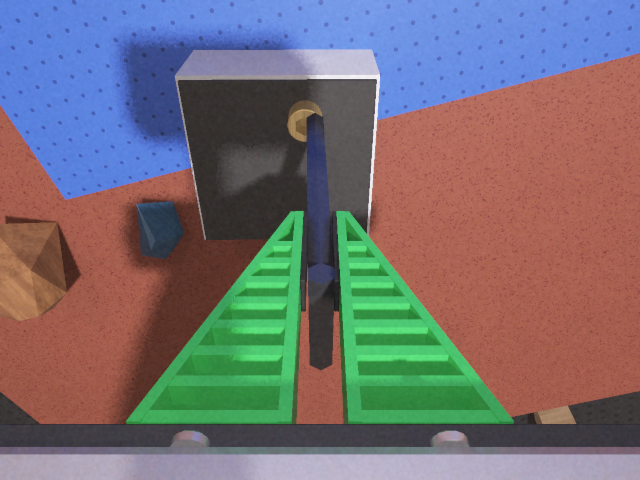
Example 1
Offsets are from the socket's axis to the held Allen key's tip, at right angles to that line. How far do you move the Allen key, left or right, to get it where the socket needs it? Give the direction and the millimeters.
3 mm left

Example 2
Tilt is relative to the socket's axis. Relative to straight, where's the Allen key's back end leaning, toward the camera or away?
It's leaning away from the camera.

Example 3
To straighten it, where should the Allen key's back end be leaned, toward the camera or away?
It should be leaned toward the camera.

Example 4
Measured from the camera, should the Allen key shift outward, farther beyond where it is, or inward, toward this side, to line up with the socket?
Outward
